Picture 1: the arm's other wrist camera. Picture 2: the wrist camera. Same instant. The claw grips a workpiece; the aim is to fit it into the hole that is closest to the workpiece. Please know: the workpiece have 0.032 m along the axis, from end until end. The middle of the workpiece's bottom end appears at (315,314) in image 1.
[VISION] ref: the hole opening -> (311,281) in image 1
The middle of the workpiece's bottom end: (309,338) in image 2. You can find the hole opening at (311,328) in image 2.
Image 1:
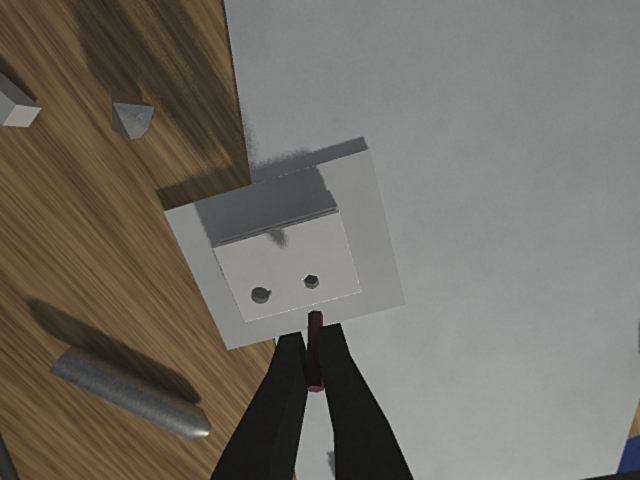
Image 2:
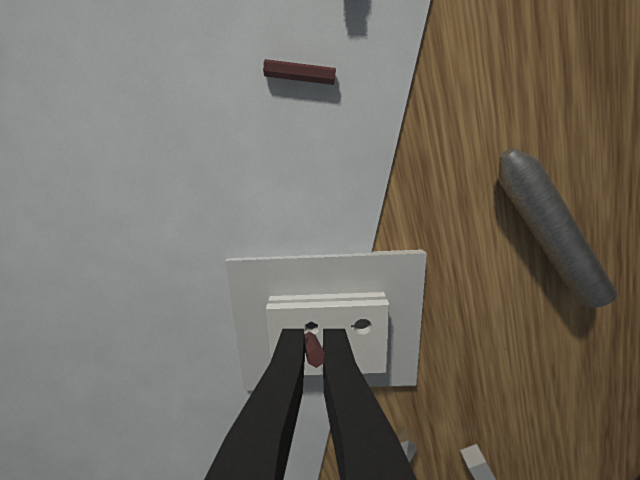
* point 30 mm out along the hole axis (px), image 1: (309,313)
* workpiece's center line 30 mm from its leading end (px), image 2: (315,356)
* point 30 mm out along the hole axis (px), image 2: (310,368)
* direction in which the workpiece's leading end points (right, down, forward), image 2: [-0.11, 0.12, 0.99]
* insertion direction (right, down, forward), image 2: [0.00, -0.30, 0.95]
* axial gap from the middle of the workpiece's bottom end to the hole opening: 19.1 mm
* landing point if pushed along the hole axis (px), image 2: (310,316)
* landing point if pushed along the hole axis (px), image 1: (315,294)
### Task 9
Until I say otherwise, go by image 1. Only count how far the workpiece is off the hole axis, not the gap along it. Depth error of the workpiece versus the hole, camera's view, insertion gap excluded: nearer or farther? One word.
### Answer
farther
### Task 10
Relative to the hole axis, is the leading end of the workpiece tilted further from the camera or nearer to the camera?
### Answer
nearer
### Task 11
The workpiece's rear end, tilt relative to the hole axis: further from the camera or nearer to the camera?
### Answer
further
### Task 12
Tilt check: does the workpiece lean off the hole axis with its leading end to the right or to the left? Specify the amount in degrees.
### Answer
left, 0.6 deg
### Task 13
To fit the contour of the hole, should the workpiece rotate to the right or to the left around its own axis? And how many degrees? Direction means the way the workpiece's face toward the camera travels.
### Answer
left, 2.2 deg
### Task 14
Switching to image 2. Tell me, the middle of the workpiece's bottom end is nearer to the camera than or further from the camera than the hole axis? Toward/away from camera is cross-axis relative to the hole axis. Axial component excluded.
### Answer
nearer
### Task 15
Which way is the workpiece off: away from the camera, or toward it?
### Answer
toward
